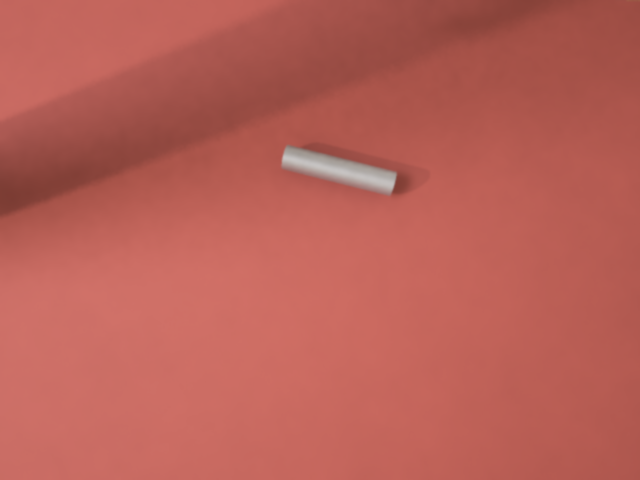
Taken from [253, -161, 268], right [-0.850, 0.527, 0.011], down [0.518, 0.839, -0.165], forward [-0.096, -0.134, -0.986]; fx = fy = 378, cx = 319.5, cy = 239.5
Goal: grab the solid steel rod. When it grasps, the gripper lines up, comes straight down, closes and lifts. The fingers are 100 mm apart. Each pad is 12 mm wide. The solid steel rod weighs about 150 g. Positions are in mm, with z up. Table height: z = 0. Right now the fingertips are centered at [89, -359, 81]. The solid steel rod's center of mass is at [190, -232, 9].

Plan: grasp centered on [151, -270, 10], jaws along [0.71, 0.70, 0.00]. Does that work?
No.
